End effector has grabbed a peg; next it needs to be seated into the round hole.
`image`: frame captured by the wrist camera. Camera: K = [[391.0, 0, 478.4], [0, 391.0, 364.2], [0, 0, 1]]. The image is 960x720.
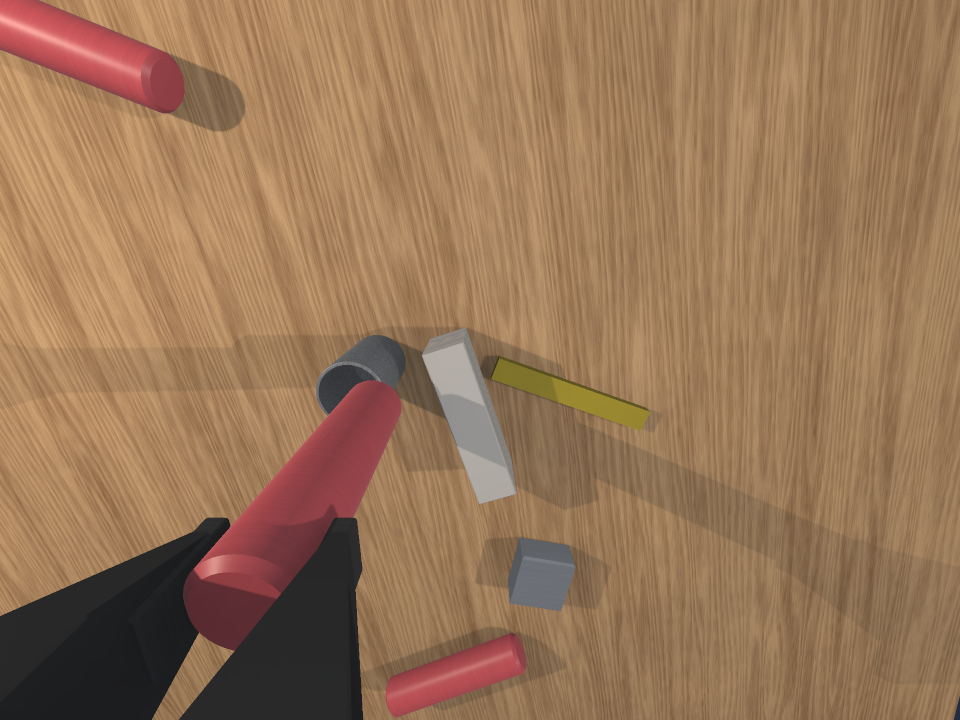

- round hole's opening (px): [350, 394]
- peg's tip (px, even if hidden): [375, 404]
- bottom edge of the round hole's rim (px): [353, 423]
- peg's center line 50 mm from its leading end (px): [332, 470]
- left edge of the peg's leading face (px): [352, 404]
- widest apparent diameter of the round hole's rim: 64 px
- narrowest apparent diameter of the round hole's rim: 57 px
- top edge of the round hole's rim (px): [347, 364]
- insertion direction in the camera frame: [0.00, -0.29, 0.96]
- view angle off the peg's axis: 27°
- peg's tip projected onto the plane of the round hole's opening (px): [376, 402]
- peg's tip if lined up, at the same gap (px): [348, 396]

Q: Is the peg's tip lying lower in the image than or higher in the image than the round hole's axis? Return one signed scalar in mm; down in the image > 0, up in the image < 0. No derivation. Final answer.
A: 3.4

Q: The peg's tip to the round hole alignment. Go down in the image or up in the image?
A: up
